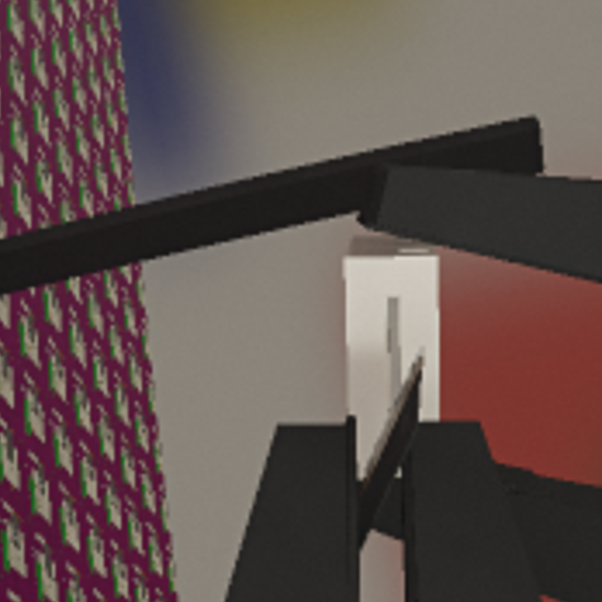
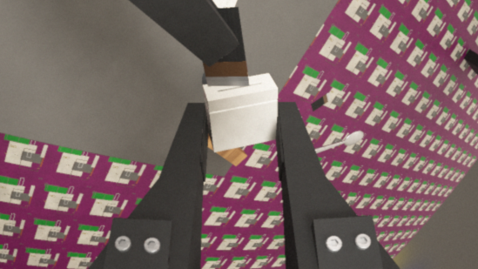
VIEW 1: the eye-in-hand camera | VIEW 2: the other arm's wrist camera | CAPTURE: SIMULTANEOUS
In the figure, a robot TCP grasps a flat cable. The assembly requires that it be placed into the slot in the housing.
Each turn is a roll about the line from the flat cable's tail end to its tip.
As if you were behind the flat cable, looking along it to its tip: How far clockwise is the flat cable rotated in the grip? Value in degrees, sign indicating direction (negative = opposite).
25

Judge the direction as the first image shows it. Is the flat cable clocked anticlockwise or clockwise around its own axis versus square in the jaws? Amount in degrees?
Clockwise, 25°

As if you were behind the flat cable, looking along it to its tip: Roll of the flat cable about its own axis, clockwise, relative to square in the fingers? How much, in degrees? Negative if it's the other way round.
25

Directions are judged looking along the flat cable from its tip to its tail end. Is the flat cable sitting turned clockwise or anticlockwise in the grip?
Anticlockwise
